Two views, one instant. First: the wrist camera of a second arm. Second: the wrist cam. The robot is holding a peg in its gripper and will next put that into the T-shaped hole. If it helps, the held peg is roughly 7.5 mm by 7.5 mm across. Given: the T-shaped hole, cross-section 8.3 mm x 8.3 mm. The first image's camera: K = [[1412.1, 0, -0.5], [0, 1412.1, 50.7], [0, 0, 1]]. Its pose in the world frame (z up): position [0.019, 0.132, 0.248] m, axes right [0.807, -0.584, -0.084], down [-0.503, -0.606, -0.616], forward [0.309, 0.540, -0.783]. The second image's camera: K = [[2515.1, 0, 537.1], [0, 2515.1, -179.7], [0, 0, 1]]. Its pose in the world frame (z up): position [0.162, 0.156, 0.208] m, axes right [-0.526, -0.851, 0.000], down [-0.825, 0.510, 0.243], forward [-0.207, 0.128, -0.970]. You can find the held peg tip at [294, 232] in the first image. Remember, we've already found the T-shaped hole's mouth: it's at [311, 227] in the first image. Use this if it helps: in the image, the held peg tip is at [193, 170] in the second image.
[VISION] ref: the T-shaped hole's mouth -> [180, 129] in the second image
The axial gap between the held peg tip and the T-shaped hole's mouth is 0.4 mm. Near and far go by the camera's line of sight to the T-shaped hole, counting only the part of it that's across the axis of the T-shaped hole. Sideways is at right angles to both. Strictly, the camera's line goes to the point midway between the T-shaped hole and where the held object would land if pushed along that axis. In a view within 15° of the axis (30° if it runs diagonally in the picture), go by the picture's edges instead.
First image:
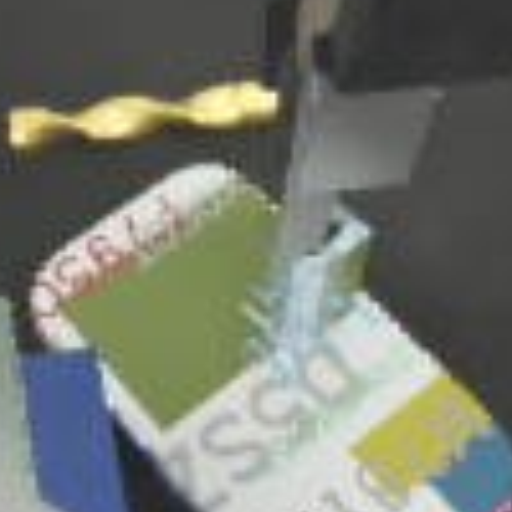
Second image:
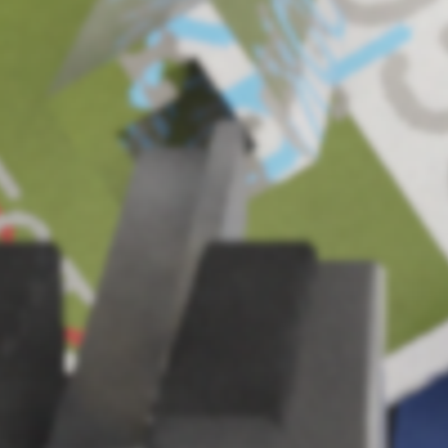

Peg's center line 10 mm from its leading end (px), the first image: [301, 202]
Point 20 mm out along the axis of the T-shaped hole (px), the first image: [322, 161]
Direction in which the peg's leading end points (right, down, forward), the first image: [0.05, 0.58, 0.81]
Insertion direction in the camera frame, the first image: [0.08, 0.62, 0.78]
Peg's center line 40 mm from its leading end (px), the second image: [132, 420]
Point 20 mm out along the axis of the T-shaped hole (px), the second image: [137, 242]
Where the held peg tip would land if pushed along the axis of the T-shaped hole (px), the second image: [194, 168]
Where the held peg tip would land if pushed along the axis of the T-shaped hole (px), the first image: [294, 233]
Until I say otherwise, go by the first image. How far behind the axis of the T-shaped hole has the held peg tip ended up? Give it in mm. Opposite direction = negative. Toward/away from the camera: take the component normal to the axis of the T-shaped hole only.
-1.8
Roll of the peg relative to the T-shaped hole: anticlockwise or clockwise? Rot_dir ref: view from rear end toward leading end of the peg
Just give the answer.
Clockwise
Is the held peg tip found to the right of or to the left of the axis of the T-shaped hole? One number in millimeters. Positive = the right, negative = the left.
-2.5
